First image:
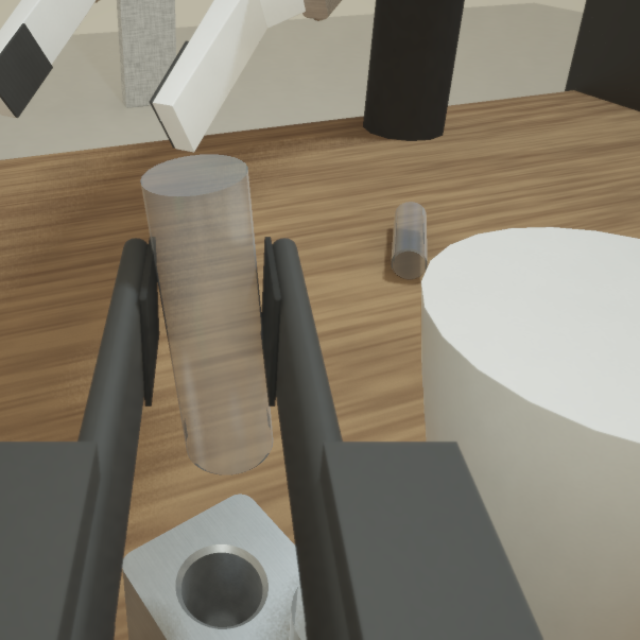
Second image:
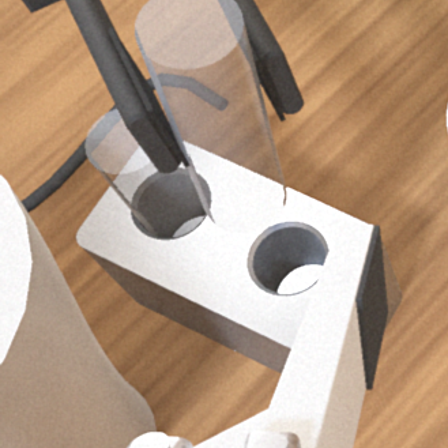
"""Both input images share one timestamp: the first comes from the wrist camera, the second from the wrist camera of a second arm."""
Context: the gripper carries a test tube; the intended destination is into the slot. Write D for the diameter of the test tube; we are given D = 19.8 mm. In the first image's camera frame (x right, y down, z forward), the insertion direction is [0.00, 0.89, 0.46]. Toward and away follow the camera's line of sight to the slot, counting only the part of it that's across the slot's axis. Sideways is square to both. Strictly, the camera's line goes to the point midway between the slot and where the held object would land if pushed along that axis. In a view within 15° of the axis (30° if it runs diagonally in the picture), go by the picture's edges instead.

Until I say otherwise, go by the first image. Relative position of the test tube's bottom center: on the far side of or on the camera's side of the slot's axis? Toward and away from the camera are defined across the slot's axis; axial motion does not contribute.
Far side

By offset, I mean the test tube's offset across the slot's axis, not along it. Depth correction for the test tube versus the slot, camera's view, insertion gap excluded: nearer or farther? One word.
nearer

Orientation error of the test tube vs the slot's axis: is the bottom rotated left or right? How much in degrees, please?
Right, 6°

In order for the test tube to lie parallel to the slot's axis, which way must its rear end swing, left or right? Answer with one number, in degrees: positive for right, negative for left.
6

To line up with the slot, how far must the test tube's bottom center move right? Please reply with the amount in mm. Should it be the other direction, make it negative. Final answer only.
-1

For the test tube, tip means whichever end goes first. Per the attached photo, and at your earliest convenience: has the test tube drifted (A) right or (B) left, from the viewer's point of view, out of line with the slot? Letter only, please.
A
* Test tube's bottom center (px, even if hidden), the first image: (229, 444)
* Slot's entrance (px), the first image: (221, 584)
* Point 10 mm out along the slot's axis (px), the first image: (222, 557)
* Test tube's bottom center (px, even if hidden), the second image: (246, 199)
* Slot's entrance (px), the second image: (288, 257)
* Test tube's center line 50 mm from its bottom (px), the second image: (206, 76)
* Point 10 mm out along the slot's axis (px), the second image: (279, 243)
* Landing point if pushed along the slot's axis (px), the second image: (287, 269)
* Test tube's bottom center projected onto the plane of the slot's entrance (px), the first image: (227, 572)

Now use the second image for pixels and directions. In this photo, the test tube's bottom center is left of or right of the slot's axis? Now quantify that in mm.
Left, 2 mm

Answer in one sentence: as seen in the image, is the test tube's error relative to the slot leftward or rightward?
Its error is leftward.
